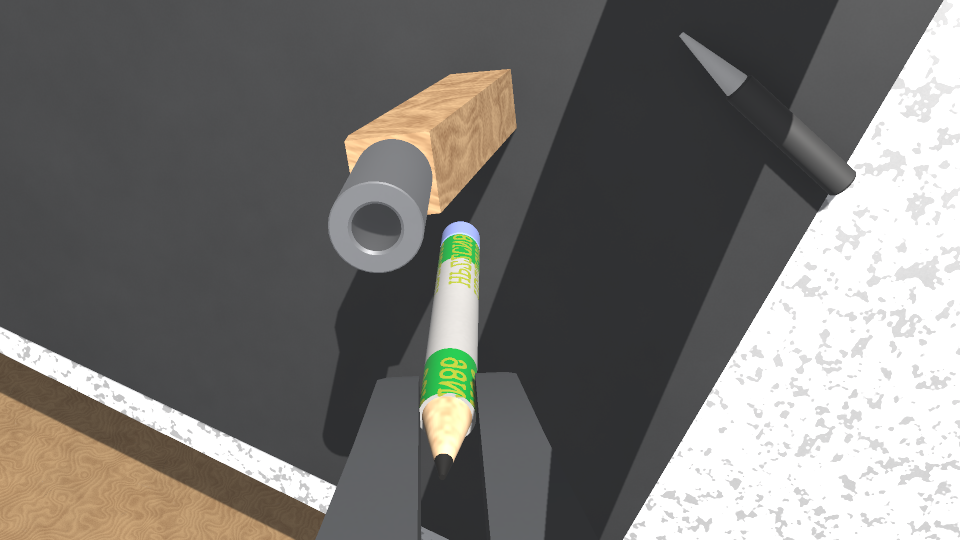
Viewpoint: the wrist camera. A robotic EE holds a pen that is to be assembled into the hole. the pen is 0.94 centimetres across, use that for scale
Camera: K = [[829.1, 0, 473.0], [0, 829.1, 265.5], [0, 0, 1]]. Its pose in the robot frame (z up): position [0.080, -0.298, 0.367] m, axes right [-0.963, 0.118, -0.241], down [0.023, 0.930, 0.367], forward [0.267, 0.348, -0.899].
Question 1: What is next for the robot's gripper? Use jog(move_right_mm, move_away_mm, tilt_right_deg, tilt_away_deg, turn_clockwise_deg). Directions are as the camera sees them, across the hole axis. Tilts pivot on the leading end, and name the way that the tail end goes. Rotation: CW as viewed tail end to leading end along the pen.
jog(-21.4, 4.3, 0, -4, 0)

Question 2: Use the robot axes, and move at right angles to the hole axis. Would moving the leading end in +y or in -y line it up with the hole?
-y

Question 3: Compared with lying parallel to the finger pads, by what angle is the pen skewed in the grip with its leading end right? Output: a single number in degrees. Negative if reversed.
4

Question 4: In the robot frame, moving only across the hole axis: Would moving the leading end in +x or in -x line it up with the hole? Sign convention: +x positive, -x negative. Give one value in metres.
0.0210

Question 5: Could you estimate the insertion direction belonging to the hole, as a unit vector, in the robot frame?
[0.25, 0.00, -0.97]

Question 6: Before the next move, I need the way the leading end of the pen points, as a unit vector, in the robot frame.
[0.22, -0.06, -0.97]

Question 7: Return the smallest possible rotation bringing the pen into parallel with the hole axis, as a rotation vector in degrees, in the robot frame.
[3, -2, 1]
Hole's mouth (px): (375, 228)
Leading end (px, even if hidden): (460, 237)
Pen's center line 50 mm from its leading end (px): (453, 335)
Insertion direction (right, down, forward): [-0.01, -0.35, 0.94]
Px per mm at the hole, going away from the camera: 3.7
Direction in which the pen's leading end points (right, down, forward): [0.02, -0.40, 0.91]
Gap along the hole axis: 0.0077 m
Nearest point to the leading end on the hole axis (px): (372, 238)
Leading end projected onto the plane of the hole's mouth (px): (461, 228)
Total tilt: 4°
